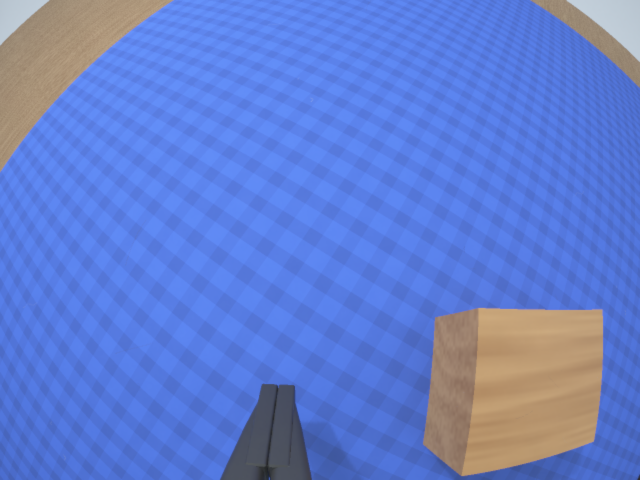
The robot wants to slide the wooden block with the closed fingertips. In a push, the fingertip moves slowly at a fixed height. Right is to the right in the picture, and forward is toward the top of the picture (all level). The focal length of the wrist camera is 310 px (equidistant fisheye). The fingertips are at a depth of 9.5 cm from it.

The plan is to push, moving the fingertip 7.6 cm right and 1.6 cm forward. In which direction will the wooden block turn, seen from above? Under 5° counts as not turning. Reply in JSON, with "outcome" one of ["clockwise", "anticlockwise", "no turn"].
{"outcome": "clockwise"}

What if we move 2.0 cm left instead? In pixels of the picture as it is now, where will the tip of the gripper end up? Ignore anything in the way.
[220, 389]

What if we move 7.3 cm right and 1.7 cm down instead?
[458, 375]

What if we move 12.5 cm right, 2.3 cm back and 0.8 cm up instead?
[581, 409]

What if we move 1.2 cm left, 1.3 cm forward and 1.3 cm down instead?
[251, 353]
